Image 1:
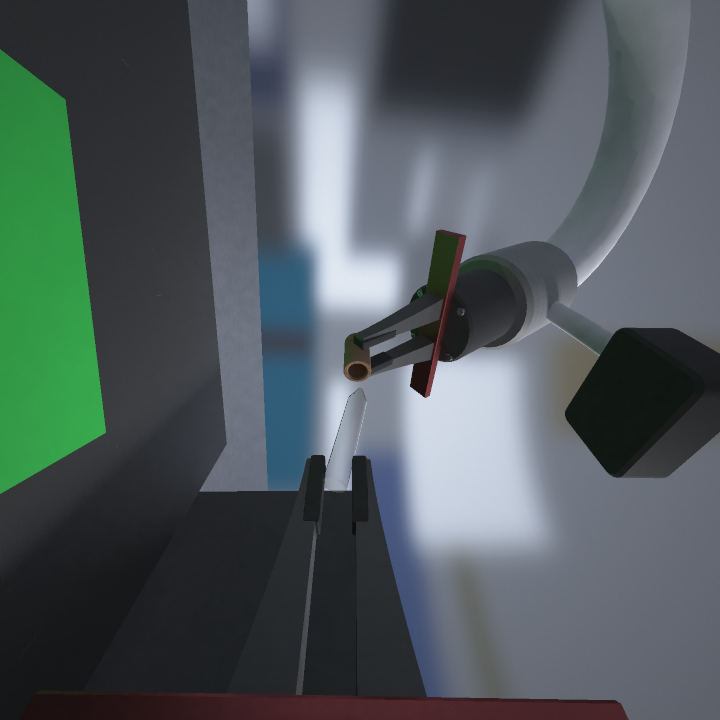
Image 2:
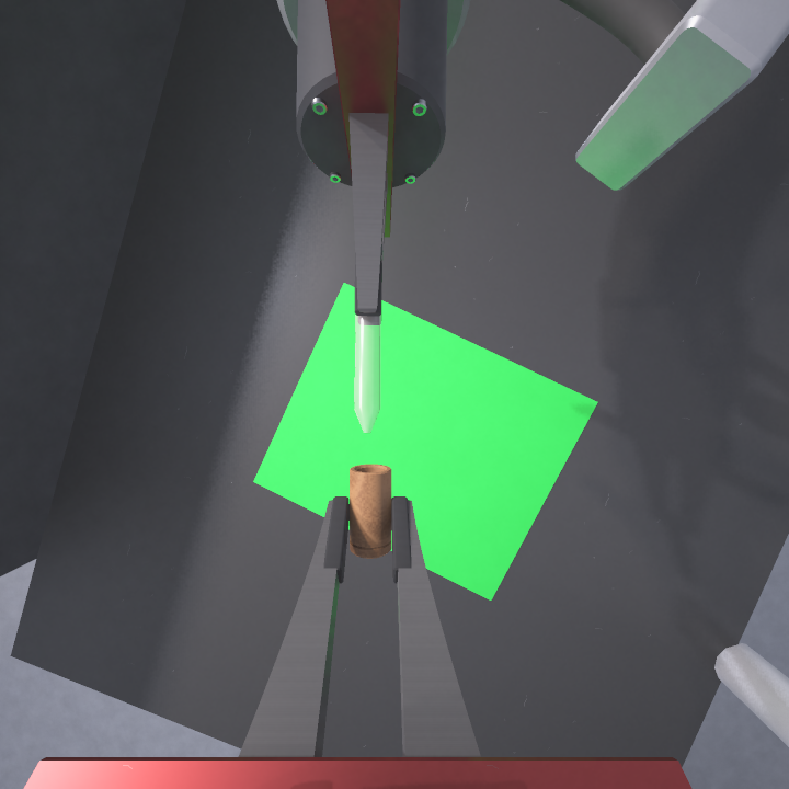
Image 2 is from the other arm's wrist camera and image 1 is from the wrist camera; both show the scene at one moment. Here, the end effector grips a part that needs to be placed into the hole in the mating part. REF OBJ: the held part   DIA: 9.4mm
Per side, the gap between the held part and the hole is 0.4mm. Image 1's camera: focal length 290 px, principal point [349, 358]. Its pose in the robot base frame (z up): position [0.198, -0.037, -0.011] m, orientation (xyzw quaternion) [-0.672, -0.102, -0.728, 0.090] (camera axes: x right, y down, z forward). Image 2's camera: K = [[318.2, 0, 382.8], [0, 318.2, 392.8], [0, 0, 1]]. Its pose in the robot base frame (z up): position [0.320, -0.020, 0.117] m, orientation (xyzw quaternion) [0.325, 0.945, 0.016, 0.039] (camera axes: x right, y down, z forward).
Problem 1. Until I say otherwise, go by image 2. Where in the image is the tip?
[367, 432]

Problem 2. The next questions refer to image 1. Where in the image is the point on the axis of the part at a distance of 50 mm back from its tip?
[336, 479]

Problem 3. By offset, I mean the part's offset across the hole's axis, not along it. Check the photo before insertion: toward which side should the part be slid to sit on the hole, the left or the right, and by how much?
The left, 1 mm

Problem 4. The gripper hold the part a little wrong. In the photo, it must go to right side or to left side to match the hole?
Left side

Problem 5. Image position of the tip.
[360, 389]

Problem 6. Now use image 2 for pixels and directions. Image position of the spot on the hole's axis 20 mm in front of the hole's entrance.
[370, 412]

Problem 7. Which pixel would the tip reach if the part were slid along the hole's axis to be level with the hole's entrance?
[367, 469]

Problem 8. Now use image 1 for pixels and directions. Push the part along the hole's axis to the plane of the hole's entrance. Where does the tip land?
[360, 373]

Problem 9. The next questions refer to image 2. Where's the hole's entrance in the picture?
[370, 468]

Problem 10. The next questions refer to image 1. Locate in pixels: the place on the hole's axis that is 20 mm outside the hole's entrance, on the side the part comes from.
[357, 397]

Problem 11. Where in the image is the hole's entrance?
[357, 371]

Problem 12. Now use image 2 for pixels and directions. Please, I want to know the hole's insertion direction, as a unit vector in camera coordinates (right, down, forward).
[0.00, 1.00, 0.00]

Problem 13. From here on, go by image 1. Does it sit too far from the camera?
Yes.
